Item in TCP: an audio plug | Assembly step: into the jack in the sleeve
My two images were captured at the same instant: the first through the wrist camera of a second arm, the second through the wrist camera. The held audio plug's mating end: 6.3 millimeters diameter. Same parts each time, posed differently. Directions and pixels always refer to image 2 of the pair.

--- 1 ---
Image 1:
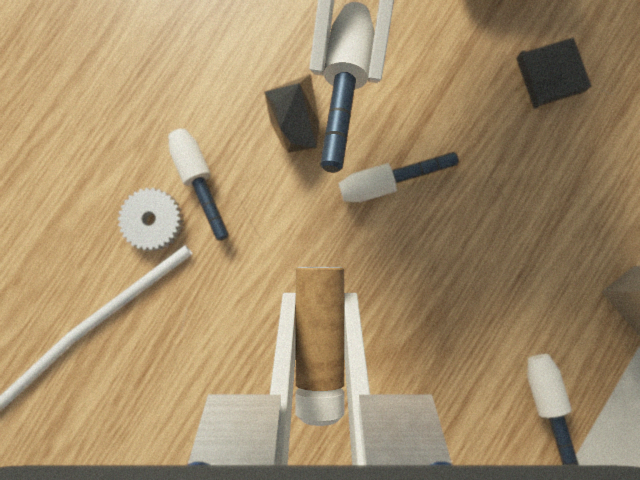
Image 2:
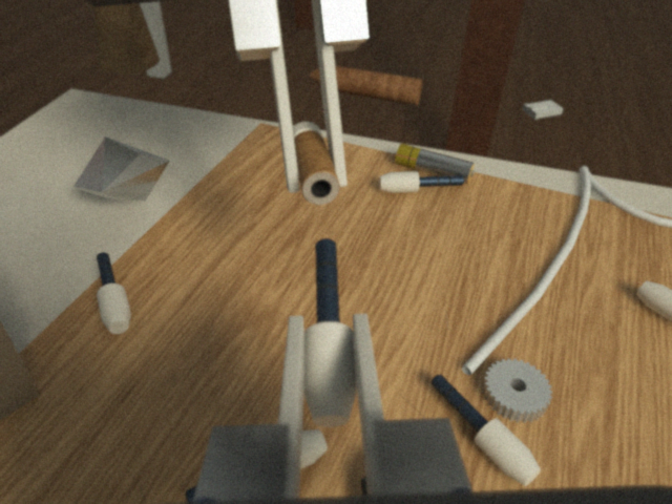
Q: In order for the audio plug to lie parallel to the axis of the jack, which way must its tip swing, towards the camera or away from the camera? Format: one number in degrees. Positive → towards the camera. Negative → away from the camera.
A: -15.1
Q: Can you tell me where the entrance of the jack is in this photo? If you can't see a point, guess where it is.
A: [321, 188]
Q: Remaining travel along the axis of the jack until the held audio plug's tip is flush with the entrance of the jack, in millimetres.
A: 26.7 mm

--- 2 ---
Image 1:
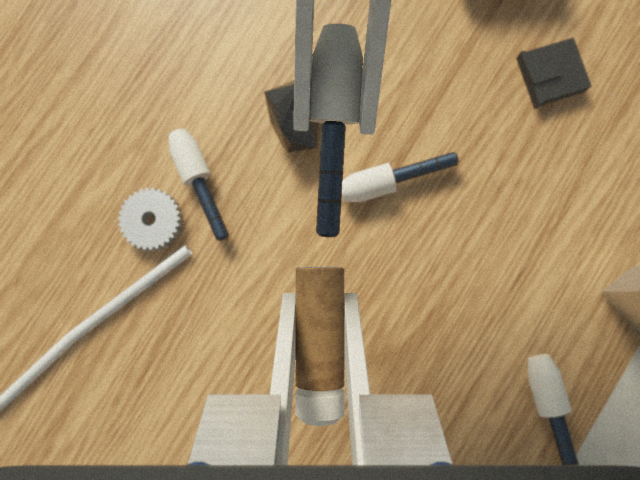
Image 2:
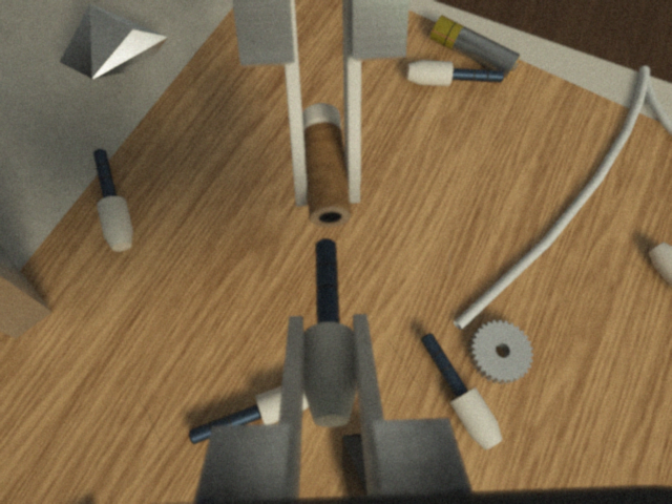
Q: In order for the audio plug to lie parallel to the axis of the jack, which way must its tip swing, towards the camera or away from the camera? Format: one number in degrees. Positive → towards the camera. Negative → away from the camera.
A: 9.6
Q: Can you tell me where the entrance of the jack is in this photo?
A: [330, 217]
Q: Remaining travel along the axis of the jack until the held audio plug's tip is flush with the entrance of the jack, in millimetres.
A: 8.3 mm

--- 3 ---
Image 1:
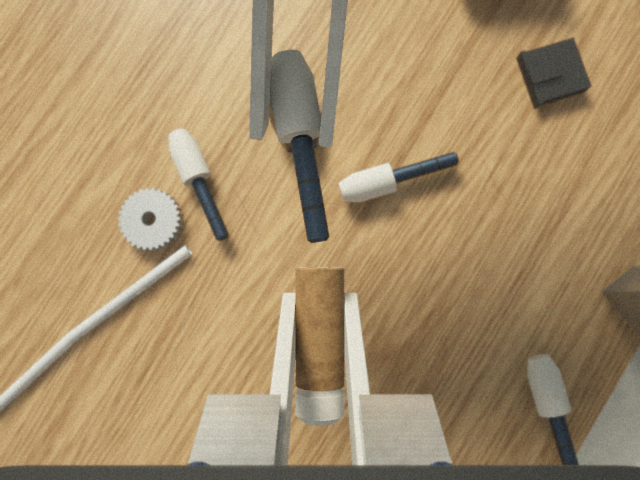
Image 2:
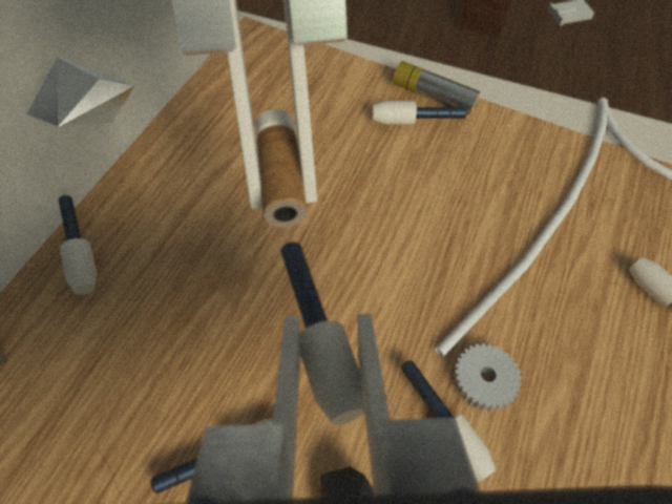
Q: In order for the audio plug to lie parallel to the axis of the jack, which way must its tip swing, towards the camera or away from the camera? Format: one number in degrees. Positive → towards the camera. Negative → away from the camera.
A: -0.2
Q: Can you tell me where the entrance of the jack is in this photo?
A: [285, 214]
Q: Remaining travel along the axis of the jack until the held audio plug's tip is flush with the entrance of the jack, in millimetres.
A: 7.0 mm

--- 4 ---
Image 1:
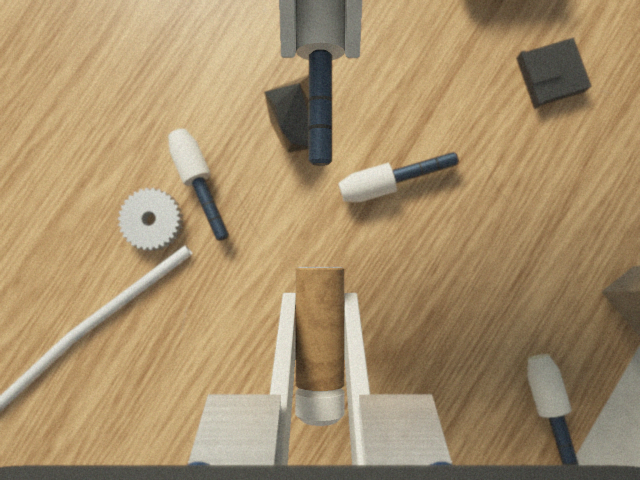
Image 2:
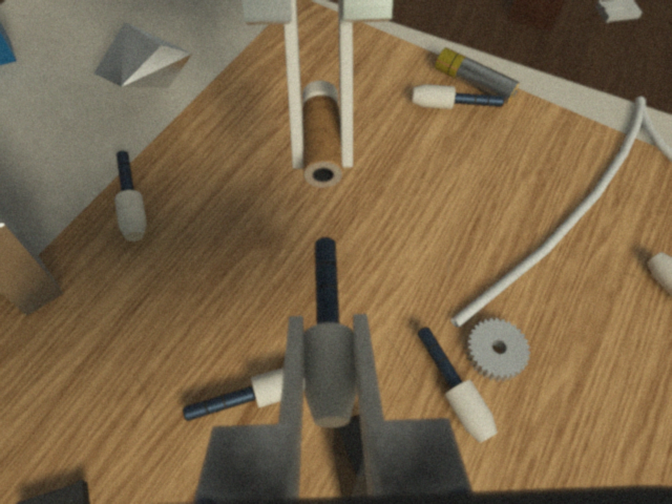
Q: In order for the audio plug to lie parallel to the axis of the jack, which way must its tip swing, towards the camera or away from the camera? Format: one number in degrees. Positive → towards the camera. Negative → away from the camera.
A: 0.0
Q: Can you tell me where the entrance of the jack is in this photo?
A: [323, 174]
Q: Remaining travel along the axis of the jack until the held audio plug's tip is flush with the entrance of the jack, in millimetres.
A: 27.3 mm

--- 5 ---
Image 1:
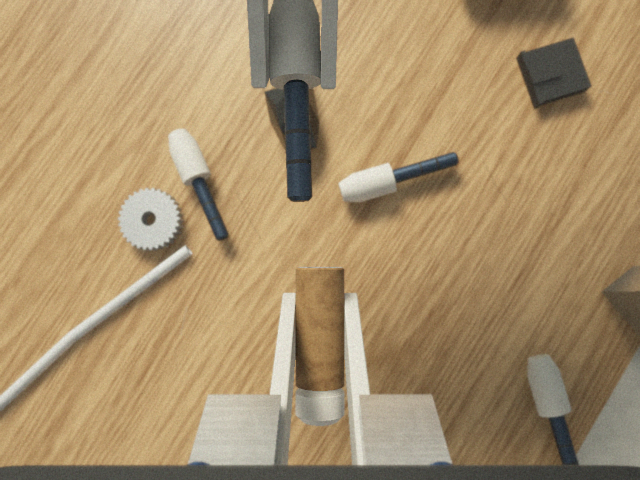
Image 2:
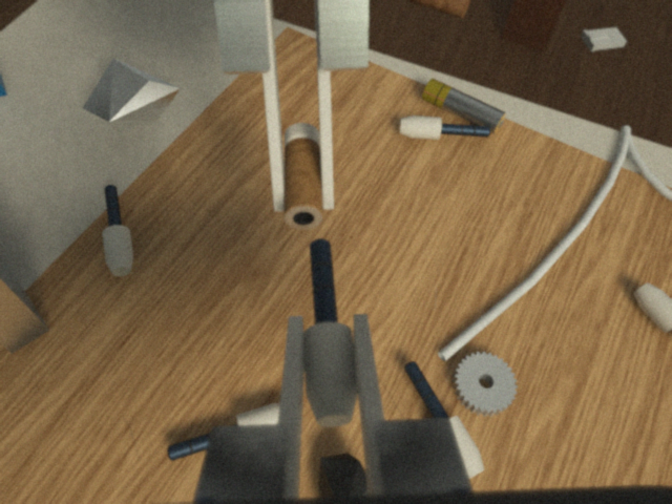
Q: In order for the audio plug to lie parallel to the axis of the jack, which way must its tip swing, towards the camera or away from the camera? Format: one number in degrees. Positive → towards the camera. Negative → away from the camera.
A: 0.1
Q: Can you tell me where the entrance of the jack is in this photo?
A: [303, 218]
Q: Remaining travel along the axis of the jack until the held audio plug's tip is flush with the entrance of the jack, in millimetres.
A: 16.8 mm

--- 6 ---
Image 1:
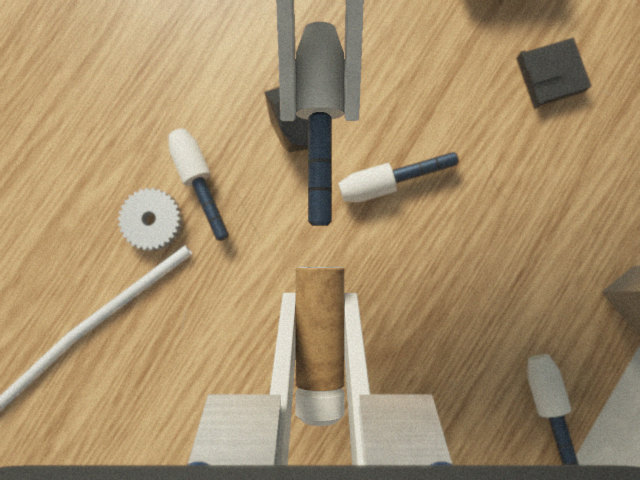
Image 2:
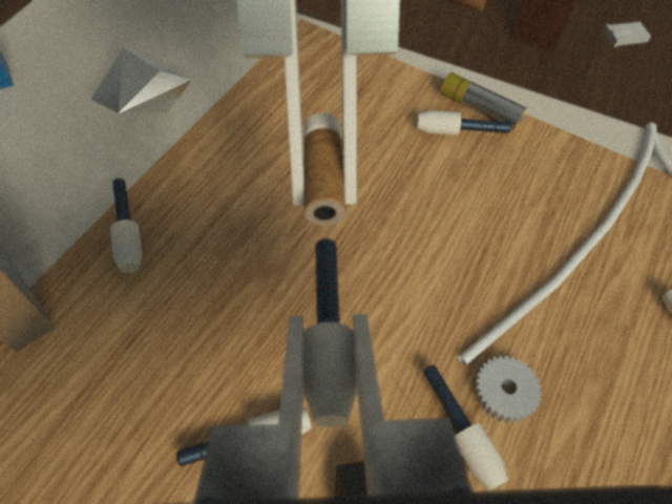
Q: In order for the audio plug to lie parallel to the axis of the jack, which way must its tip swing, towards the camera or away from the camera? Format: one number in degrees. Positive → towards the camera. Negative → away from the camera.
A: 0.0
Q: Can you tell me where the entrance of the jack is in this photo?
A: [324, 213]
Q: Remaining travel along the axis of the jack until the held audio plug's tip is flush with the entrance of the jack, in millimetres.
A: 11.2 mm
